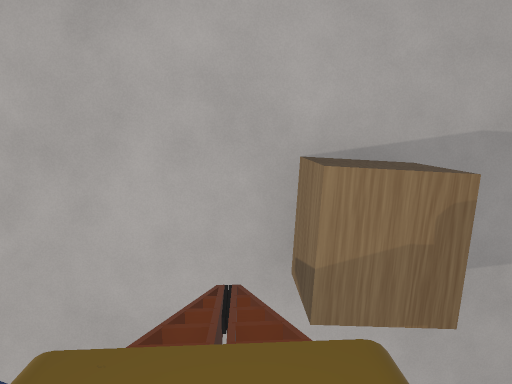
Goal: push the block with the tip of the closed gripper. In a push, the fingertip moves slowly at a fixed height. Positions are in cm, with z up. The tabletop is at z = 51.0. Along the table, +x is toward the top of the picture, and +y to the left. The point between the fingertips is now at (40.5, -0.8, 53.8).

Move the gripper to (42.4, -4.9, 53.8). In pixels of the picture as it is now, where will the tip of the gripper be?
(330, 244)

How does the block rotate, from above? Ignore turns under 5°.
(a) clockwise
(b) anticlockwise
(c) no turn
c
